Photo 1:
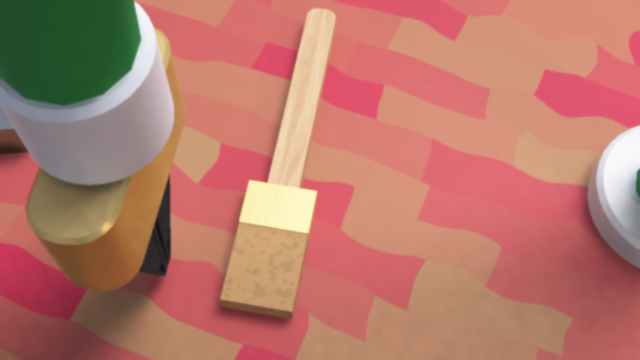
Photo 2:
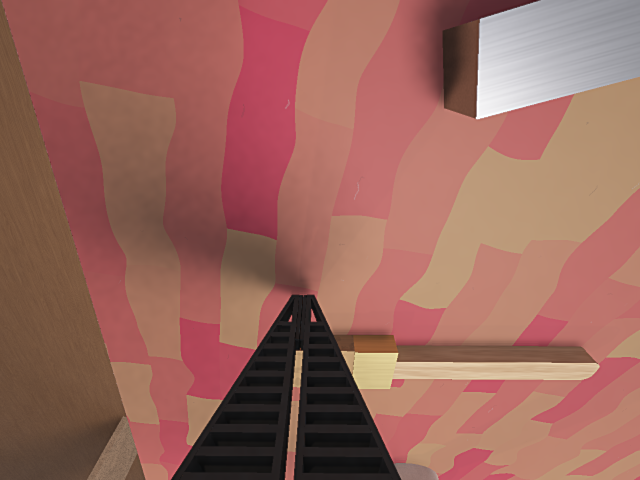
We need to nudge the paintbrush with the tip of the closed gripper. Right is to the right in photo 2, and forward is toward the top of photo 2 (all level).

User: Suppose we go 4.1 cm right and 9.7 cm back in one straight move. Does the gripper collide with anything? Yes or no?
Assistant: Yes
